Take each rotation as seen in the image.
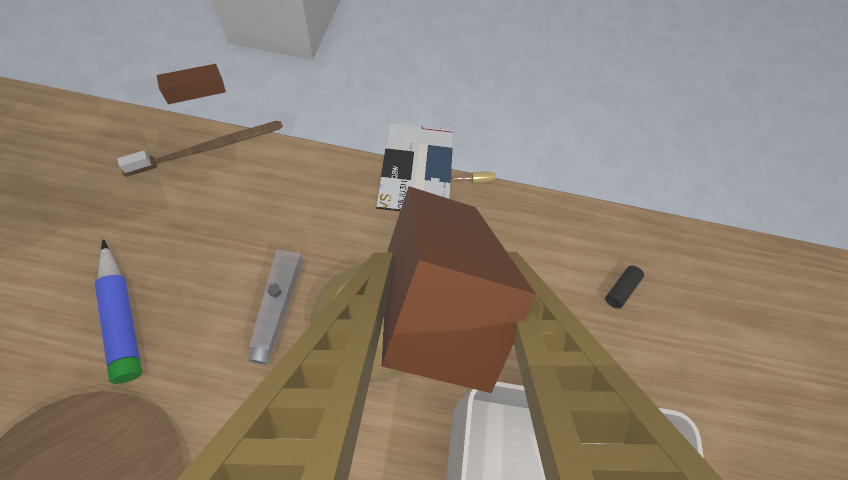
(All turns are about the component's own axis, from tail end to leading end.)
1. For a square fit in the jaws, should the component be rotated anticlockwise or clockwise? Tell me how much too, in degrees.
20° anticlockwise
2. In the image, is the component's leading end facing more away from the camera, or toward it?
away
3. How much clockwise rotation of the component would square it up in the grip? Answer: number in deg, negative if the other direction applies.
-20
